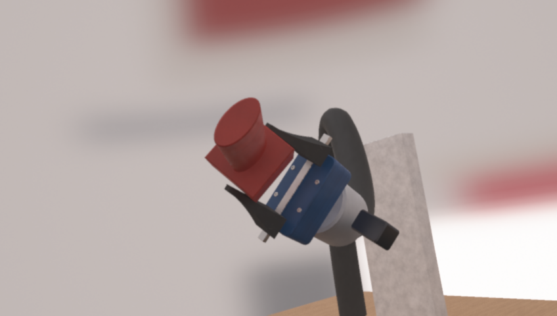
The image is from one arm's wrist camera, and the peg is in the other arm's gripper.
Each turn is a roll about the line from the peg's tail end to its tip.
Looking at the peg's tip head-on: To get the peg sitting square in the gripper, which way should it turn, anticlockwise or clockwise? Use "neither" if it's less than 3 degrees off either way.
anticlockwise
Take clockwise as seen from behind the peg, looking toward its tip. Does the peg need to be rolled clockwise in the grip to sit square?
yes
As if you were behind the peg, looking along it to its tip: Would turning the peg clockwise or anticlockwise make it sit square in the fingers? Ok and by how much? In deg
6.7 degrees clockwise
